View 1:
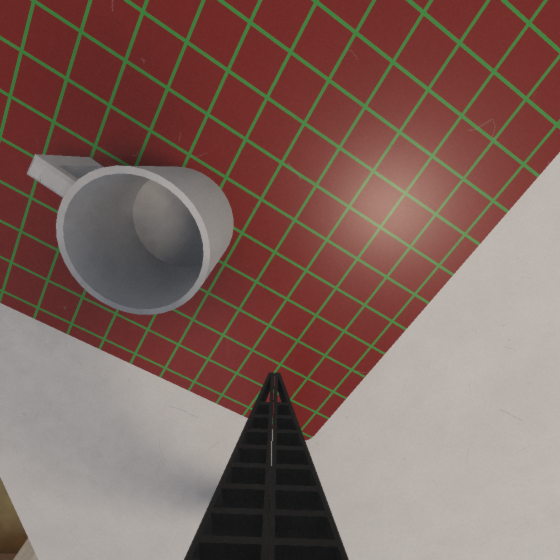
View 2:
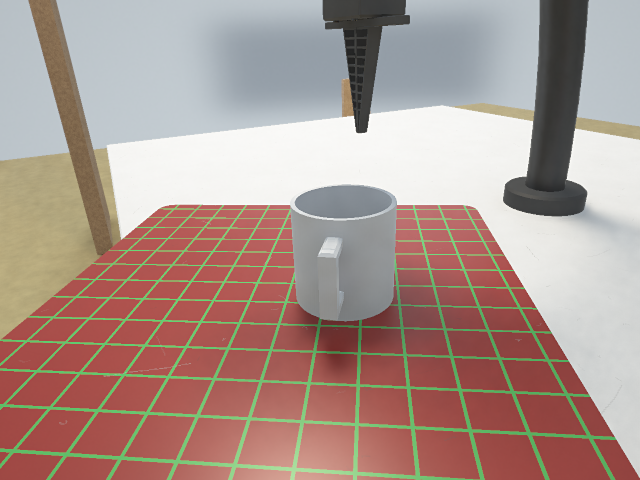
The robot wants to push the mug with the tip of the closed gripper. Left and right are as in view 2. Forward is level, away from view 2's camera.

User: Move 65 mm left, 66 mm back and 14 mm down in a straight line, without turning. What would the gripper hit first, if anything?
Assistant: Nothing
